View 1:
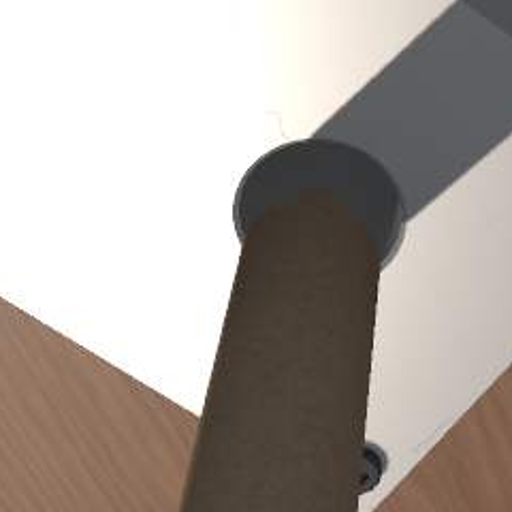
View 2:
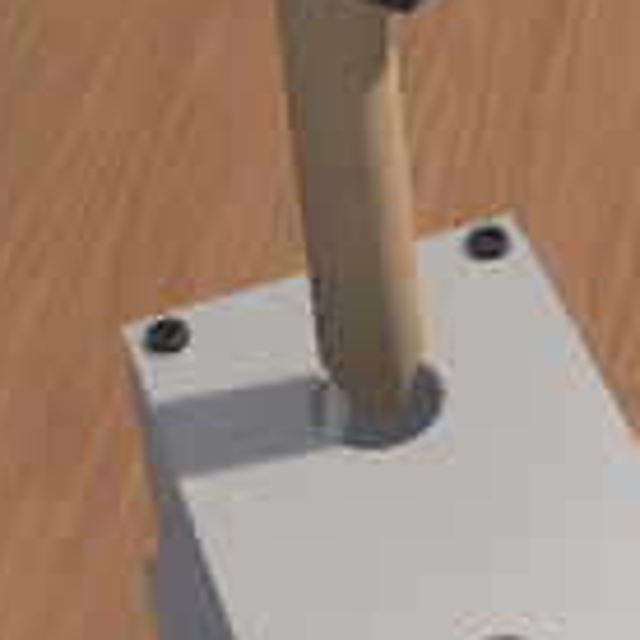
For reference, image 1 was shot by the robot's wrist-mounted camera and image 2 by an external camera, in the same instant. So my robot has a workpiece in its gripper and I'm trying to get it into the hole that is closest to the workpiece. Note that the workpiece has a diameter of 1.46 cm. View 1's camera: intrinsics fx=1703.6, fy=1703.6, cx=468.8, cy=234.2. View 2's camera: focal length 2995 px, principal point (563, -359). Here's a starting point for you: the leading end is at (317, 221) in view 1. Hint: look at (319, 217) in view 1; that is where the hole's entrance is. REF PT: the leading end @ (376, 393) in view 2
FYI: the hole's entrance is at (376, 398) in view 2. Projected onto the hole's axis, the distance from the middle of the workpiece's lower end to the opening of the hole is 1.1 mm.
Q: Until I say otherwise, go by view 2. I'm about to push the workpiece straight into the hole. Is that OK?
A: Yes. It's lined up and straight, so guide it straight in.
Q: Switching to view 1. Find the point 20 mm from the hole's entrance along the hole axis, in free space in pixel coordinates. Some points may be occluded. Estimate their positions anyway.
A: (304, 311)
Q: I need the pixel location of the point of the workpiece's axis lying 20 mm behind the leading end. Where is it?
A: (301, 316)
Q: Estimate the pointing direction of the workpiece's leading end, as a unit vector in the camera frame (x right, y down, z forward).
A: [0.00, -0.48, 0.88]
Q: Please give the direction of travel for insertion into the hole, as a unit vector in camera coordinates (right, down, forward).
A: [0.00, -0.48, 0.88]
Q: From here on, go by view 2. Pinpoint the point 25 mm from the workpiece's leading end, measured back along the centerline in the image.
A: (361, 258)
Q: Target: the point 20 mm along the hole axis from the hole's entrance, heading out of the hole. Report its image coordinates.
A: (364, 291)
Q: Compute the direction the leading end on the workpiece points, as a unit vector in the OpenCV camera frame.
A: [0.05, 0.86, 0.51]
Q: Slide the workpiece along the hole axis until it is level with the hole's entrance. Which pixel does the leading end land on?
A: (377, 399)
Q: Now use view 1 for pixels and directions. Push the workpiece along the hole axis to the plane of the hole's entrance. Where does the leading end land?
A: (318, 216)
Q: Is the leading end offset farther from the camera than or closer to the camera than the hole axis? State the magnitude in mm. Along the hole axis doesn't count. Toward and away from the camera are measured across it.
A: 0.0 mm
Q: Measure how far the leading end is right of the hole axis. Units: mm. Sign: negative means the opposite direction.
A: -0.2
